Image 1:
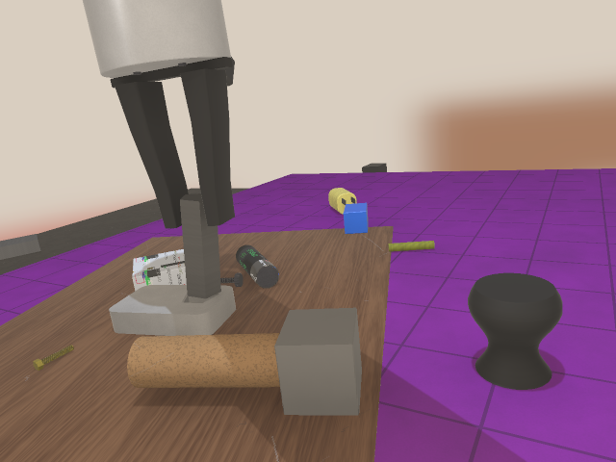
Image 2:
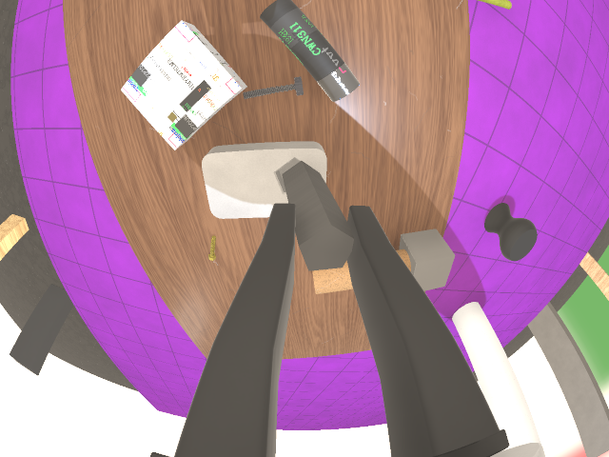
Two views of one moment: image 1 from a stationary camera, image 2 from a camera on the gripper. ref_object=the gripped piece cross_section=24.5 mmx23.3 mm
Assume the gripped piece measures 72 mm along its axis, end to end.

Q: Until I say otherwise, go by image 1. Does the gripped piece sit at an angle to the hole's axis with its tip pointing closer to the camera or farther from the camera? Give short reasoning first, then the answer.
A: If it were straight, the gripped piece would be seen about 69° from end-on
It's seen about 65° from end-on
Its tail end leans 69 - 65 = 4° closer to the camera, so its tip points farther from the camera
So: Farther
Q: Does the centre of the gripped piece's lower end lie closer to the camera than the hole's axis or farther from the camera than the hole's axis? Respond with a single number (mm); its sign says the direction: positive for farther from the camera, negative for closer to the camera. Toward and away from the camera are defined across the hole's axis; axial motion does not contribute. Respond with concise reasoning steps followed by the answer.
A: Image 1: tip at (203, 291), hole at (199, 296)
Image 2: tip at (300, 179), hole at (295, 178)
Let g be the gap along the axis, d the offset away from image 1's camera, and s the offset to the right in image 1
s ≈ 3.5 mm
In image 1 it looks 2.7 mm out along the axis: 0.93 g + 0.36 d = 2.7
In image 2 it looks 0.8 mm out along the axis: 0.4 g - 0.78 d - 0.48 s = 0.8
Solving: g = 3.4 mm, d = -1.4 mm
So: -1.4
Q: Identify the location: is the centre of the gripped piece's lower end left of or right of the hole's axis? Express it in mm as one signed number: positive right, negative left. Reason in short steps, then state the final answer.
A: Tip at (203, 291), hole at (199, 296)
Gap along the axis ≈ 3.4 mm
Pushed straight in, it lands at (204, 295)
Its miss has a component of 4.8 px right
Scale that way ≈ 1.38 px/mm
Offset = 4.8 / 1.38 = 3.5 mm
So: 3.5
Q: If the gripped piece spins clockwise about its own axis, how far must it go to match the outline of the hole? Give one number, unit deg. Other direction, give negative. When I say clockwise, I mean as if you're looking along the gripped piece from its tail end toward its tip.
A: -2
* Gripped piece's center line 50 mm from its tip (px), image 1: (199, 227)
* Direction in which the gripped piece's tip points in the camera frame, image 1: [-0.01, 0.95, 0.31]
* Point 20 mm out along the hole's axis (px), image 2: (295, 191)
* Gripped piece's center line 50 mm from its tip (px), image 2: (317, 221)
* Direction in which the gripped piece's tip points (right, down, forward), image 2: [-0.17, -0.57, 0.81]
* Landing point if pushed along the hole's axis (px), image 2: (300, 177)
